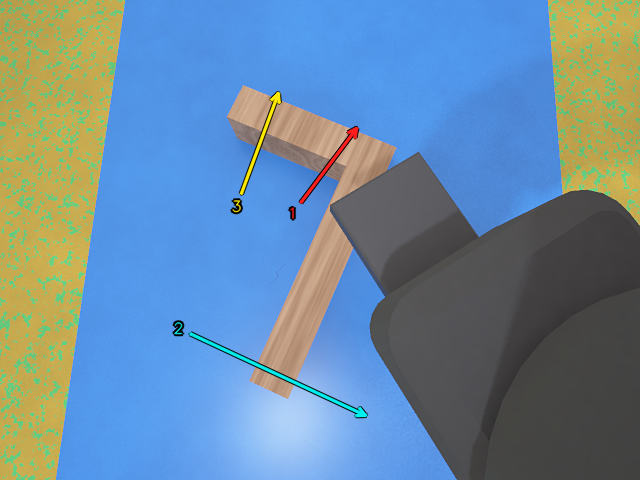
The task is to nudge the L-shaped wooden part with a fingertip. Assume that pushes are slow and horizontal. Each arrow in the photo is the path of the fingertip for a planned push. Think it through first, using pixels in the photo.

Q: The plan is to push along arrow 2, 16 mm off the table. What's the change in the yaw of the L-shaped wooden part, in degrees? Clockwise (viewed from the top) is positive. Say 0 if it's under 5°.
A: Center of mass: (315, 217)
Path: (190, 334) to (365, 415)
Looking along the push, its line passes 86 mm right of the center of mass.
Pushing on the right turns it counterclockwise.
Answer: -29
